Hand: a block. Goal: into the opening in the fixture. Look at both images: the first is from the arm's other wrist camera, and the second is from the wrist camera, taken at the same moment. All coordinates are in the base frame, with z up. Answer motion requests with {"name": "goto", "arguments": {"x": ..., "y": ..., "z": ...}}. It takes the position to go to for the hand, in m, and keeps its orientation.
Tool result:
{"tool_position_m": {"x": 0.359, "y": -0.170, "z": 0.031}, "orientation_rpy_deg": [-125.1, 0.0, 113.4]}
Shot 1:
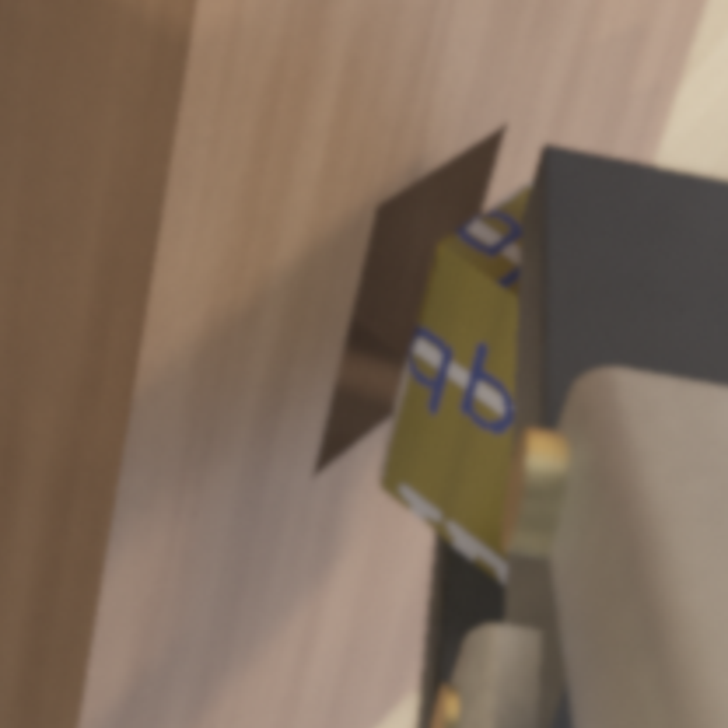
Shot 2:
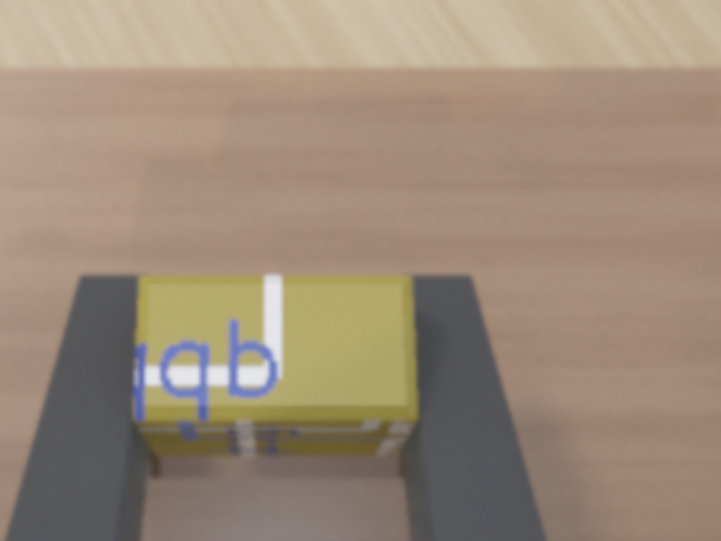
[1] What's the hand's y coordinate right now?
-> -0.170 m
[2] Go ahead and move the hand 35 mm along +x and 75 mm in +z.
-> {"name": "goto", "arguments": {"x": 0.394, "y": -0.170, "z": 0.106}}
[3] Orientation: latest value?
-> [-125.1, 0.0, 113.4]
